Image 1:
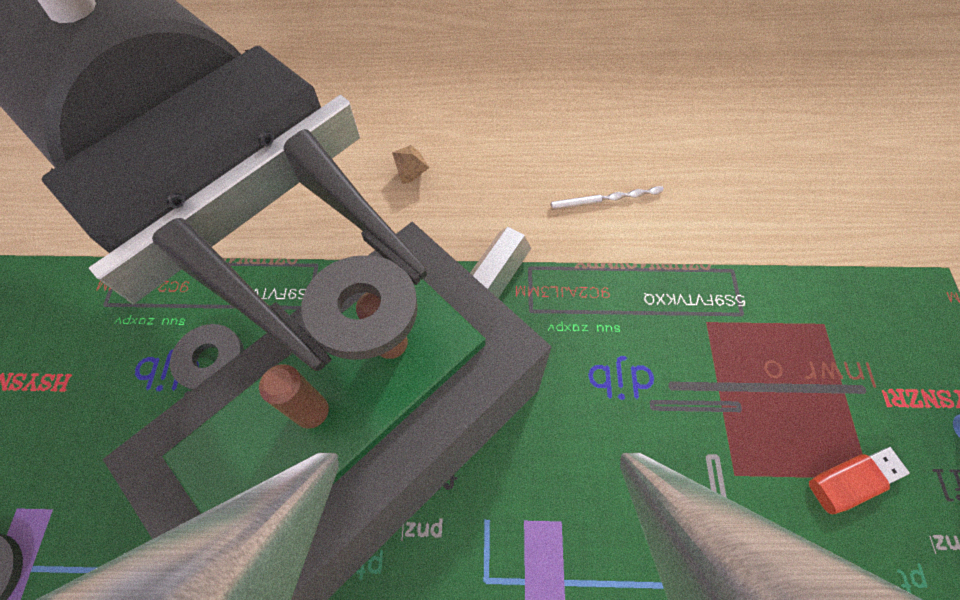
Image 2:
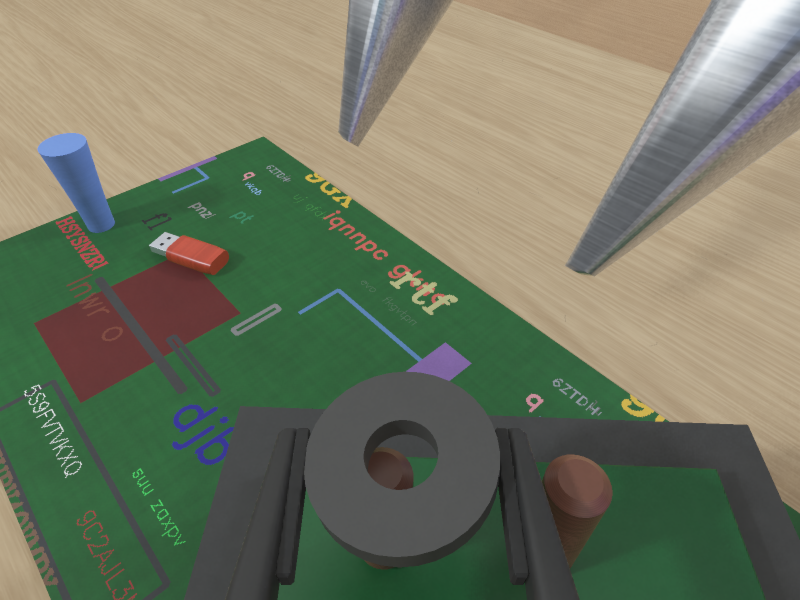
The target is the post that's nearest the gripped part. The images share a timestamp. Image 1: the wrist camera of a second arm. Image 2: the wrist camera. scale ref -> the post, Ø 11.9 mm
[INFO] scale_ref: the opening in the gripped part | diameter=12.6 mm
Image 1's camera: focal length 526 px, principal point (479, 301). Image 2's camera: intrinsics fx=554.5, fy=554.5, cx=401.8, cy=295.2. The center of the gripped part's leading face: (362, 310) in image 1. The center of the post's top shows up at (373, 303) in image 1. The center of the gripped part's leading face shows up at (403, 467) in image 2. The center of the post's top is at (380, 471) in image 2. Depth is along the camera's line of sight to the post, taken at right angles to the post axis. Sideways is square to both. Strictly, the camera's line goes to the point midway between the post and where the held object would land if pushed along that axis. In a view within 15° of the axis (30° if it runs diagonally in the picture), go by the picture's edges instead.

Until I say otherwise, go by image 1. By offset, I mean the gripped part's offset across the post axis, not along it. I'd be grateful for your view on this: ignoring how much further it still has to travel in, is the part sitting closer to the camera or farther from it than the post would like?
closer
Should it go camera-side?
No.
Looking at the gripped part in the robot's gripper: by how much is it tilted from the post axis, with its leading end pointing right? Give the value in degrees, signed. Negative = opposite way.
-4
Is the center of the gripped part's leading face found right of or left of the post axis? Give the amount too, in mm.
Left, 3.9 mm
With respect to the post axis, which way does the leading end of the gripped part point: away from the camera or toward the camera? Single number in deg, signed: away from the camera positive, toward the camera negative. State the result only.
-4
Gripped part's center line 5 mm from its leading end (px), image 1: (359, 301)
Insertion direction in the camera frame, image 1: [0.01, 0.45, 0.90]
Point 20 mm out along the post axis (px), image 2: (376, 409)
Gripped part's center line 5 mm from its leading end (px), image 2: (400, 454)
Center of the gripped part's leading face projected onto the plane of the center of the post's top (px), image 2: (403, 472)
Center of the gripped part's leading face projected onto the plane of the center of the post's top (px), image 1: (363, 312)
